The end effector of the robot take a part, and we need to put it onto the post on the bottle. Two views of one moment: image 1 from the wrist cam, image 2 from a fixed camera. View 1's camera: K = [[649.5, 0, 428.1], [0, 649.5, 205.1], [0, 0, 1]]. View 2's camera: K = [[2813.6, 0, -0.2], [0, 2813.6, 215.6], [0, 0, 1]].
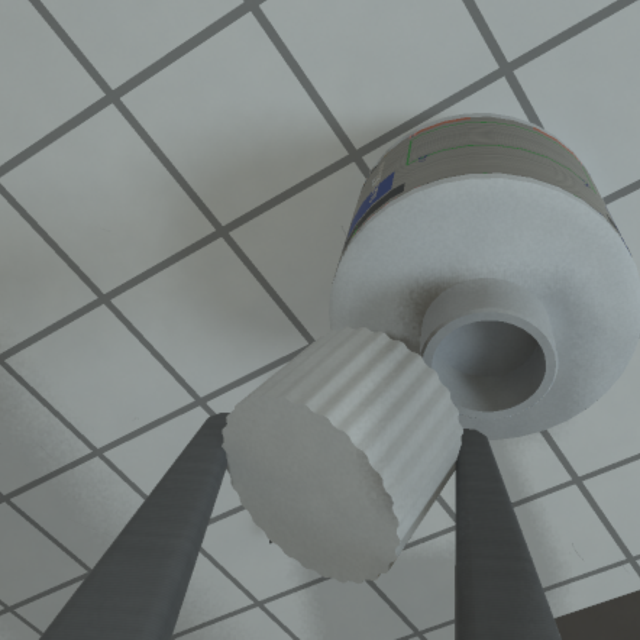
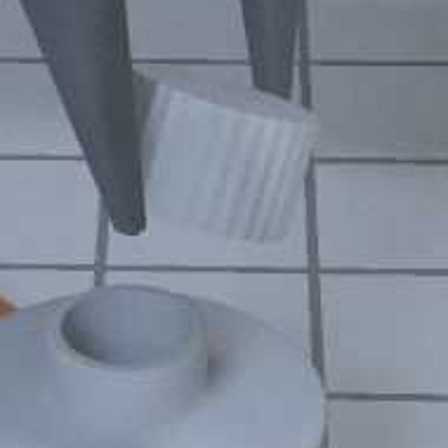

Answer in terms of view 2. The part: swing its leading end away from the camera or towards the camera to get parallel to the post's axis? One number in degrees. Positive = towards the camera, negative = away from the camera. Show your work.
If it were straight, the part would be seen about 58° from end-on
It's seen about 80° from end-on
Its rear end leans 80 - 58 = 22° away from the camera, so its leading end points towards the camera
=> -22

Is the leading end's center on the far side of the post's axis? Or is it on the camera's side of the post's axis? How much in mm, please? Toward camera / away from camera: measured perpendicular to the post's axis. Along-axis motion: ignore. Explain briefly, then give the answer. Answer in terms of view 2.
View 2: leading end at [190, 209], post at [126, 326]
View 1: leading end at [378, 410], post at [488, 367]
Let g be the gap along the axis, d the offset away from view 2's camera, and s the offset to the right in view 2
s ≈ 12.6 mm
In view 2 it looks 23.1 mm out along the axis: 0.82 g + 0.57 d - 0.01 s = 23.1
In view 1 it looks -23.5 mm across the axis (right is positive): -0.9 d - 0.44 s = -23.5
Solving: g = 14.5 mm, d = 20.0 mm
=> Far side, 20.0 mm

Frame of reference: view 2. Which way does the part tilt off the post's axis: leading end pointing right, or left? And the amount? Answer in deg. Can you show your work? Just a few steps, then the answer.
Leading end at [190, 209]
20 mm back along its center line: [219, 114]
If it were straight, that would be at [191, 122]
The difference has a component of 28.9 px right
At about 5.13 px/mm, that's 28.9 / 5.13 = 5.6 mm
Its rear end leans asin(5.6 / 20) = 16° that way, so its leading end points left
=> Left, 16°
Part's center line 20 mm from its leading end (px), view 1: [319, 475]
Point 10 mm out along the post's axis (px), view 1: [491, 398]
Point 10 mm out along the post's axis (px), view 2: [126, 284]
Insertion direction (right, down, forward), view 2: [0.03, 0.85, 0.53]
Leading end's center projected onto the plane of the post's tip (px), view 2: [190, 270]
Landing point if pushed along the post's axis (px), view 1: [384, 365]
